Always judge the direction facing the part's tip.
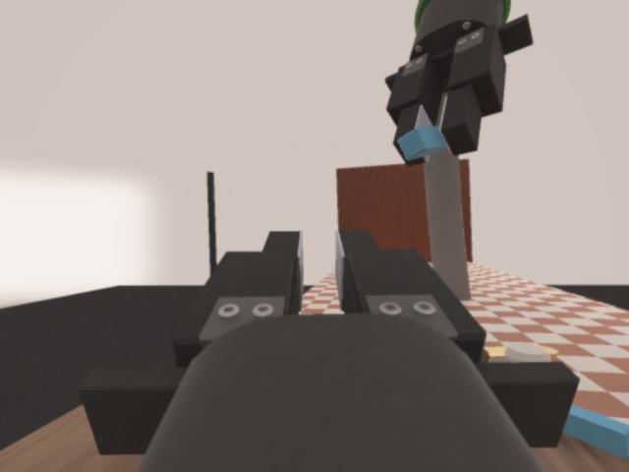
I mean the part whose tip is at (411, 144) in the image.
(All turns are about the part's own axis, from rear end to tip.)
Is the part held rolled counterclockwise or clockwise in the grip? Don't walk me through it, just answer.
Counterclockwise
